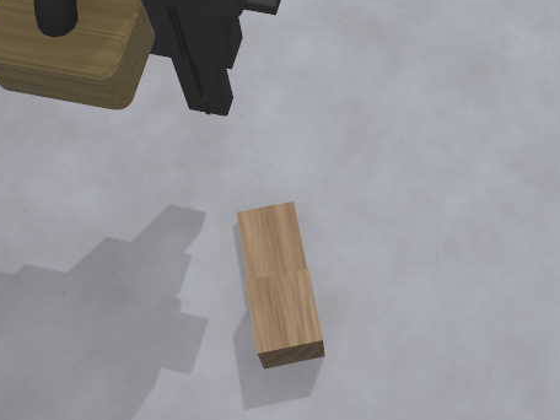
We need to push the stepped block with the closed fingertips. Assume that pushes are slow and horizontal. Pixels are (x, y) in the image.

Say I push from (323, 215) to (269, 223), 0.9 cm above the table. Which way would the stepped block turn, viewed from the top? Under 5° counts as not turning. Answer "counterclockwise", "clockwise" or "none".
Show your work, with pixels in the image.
In the image, it goes mostly left.
The center of mass is at (282, 298).
The push's line passes above the center of mass.
Pushing left, above the center of mass, turns it counterclockwise.
Answer: counterclockwise
